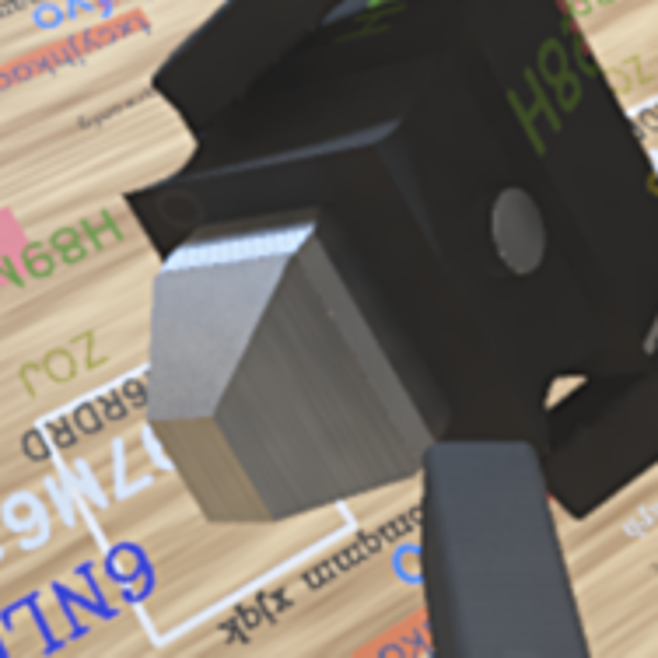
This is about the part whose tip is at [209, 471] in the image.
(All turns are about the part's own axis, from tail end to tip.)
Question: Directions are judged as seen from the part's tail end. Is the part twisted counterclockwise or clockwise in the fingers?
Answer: counterclockwise
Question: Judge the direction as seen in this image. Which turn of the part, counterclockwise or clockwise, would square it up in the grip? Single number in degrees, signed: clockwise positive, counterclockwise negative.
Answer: -18.7
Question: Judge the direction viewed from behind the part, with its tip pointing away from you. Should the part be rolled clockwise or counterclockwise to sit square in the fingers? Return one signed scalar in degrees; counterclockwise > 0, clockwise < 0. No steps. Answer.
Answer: -18.7
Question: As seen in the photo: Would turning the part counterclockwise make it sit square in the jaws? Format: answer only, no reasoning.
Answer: yes
